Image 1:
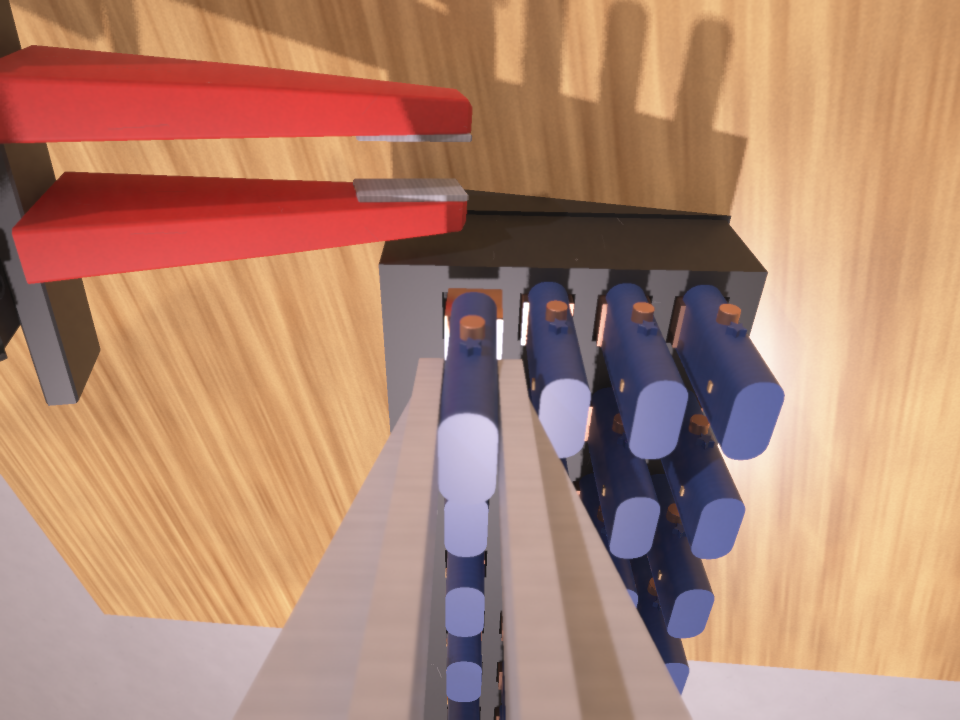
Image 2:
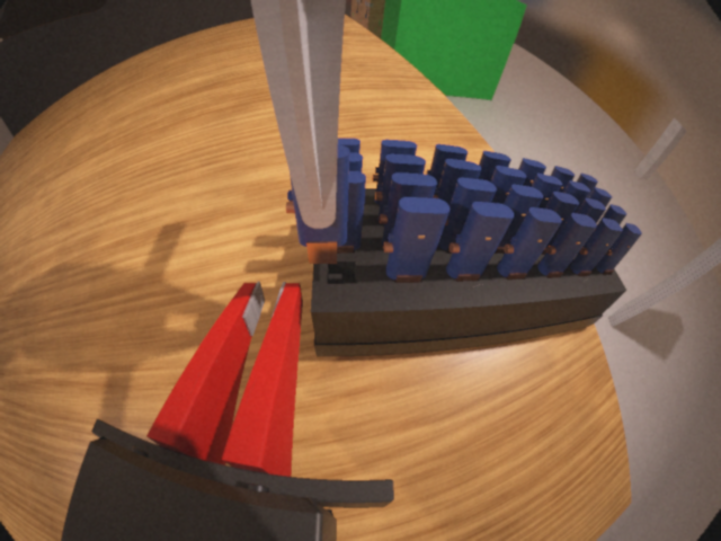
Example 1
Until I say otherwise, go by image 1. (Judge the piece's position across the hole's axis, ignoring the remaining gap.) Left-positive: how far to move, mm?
1.1 mm
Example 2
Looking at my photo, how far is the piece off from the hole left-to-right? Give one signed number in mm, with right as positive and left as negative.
+1.1 mm
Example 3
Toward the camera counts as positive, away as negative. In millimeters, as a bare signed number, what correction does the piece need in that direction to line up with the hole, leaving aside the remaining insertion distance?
-7.4
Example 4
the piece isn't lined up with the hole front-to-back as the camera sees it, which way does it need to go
back, away from the camera
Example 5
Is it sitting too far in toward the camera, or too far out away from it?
Too far in toward the camera
